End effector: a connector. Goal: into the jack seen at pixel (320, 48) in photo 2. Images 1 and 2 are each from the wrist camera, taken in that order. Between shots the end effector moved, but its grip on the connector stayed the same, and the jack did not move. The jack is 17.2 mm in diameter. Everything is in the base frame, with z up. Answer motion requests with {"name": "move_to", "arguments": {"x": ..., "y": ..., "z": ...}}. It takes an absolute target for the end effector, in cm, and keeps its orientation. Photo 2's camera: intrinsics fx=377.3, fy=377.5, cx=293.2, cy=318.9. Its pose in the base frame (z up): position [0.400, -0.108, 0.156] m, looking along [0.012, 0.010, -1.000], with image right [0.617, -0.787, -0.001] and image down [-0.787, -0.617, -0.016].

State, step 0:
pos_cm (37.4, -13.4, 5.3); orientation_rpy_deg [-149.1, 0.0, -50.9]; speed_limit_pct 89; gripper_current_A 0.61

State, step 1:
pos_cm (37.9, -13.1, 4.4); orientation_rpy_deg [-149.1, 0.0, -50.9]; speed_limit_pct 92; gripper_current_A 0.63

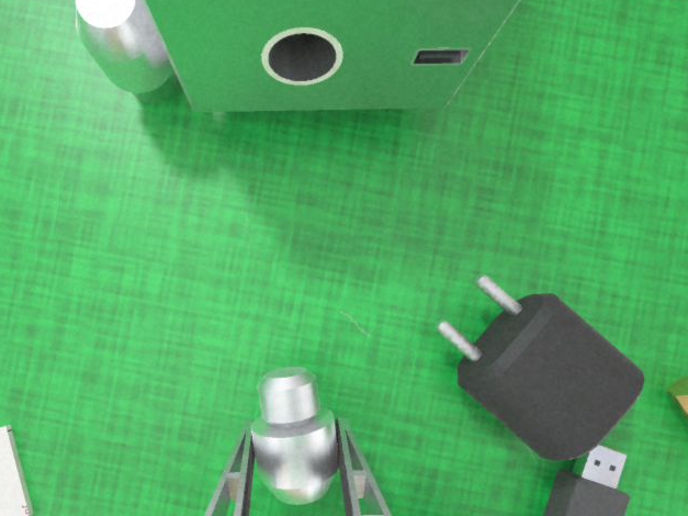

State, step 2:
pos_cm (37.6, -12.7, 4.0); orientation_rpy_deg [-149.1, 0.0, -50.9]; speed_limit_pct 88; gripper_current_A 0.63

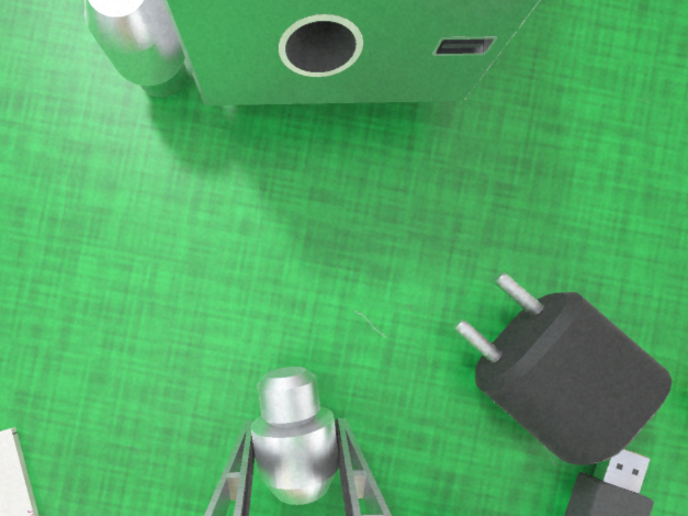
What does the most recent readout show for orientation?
[-149.1, 0.0, -50.9]
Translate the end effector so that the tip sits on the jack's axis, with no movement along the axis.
{"name": "move_to", "arguments": {"x": 38.2, "y": -13.5, "z": 5.6}}
